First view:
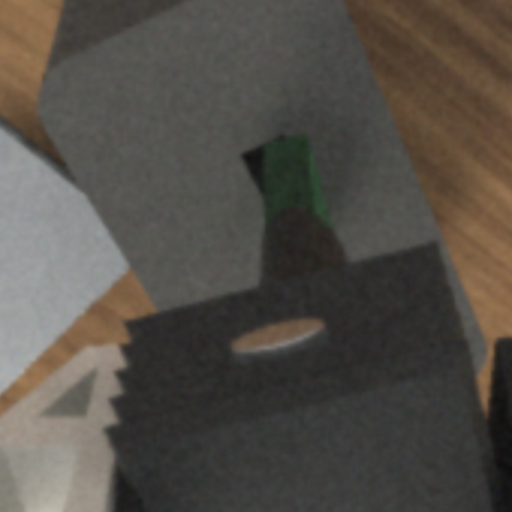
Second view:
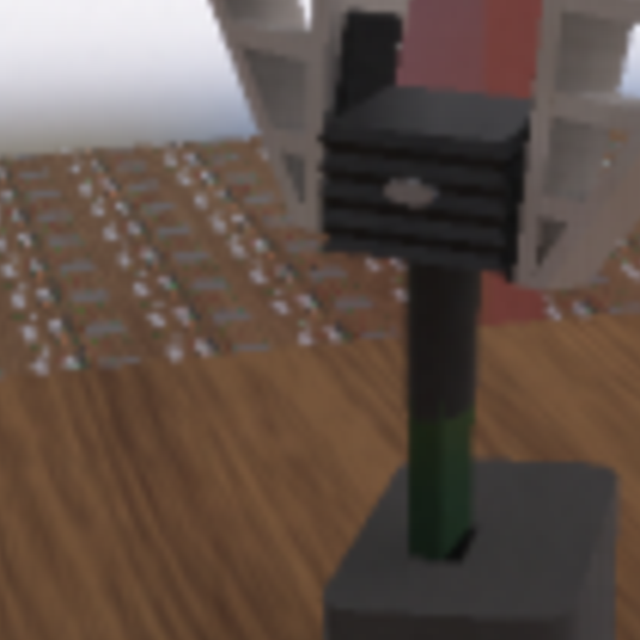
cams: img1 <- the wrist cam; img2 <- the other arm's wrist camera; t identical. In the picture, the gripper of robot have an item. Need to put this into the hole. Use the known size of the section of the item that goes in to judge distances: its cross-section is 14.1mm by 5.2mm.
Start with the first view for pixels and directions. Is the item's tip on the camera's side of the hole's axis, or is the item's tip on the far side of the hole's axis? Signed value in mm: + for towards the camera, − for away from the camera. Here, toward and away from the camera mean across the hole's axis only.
0.6

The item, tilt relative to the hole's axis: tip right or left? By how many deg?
right, 3 degrees

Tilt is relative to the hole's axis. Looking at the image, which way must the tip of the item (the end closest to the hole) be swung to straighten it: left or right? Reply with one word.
left

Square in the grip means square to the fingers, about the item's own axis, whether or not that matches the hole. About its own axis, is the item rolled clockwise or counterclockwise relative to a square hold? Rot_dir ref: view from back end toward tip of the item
counterclockwise

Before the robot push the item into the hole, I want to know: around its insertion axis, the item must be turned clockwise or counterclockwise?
Counterclockwise

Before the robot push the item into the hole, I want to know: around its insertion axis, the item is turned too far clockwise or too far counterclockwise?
Too far clockwise

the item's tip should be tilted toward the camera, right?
yes

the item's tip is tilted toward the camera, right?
no
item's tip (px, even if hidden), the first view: x=300, y=189
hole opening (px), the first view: x=286, y=195
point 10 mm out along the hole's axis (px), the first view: x=294, y=233
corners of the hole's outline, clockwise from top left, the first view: x=239, y=154, x=283, y=134, x=331, y=233, x=289, y=251
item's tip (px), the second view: x=440, y=541
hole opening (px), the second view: x=452, y=543
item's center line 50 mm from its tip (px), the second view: x=444, y=200
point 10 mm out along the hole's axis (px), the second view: x=450, y=479
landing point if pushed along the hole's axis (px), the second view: x=440, y=543
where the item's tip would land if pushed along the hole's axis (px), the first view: x=299, y=187
